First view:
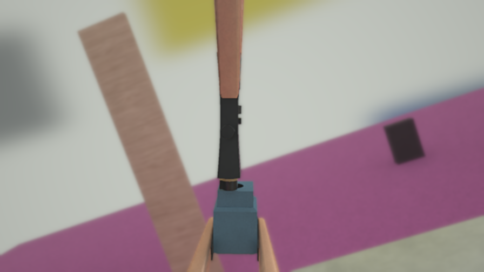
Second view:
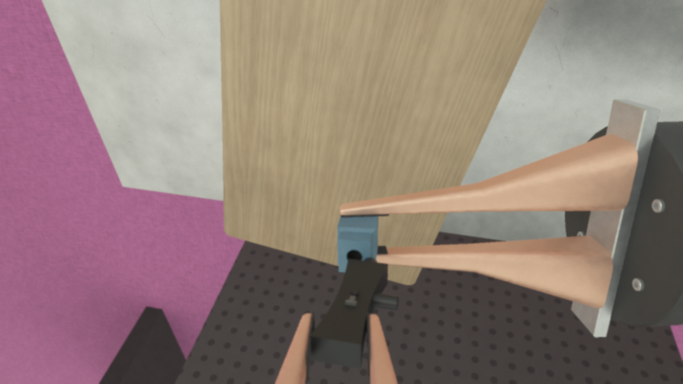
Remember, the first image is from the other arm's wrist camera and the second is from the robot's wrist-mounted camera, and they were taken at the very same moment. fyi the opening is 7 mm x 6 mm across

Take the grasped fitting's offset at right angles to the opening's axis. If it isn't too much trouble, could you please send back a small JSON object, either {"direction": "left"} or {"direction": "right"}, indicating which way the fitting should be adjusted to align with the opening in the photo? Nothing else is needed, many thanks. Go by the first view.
{"direction": "right"}
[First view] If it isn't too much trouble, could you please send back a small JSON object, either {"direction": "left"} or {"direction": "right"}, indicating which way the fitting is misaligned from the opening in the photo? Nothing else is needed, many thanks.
{"direction": "left"}
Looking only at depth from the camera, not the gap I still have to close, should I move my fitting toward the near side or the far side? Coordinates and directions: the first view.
Toward the far side.
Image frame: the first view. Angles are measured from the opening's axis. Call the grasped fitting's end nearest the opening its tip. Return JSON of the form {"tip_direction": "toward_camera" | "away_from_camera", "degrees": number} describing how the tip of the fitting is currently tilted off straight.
{"tip_direction": "toward_camera", "degrees": 7}
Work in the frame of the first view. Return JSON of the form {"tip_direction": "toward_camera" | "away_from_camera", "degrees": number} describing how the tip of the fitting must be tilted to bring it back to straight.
{"tip_direction": "away_from_camera", "degrees": 7}
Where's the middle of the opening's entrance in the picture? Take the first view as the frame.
(235, 185)
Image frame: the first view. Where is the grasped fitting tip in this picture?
(229, 189)
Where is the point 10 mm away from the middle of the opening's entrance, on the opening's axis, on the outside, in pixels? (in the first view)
(235, 161)
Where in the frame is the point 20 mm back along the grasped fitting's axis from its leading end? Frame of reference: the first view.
(229, 136)
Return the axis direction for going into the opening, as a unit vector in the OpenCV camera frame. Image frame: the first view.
[0.00, 0.98, 0.19]
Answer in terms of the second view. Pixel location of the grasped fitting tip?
(370, 263)
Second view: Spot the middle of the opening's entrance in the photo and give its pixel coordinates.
(354, 256)
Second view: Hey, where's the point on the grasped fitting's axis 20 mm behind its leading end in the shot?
(358, 293)
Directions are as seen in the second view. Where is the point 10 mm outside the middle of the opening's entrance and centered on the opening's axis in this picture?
(351, 270)
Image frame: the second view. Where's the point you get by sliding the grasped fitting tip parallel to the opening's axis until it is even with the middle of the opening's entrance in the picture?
(371, 262)
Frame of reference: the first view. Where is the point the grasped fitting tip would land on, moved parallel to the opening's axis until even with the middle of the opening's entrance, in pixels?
(229, 191)
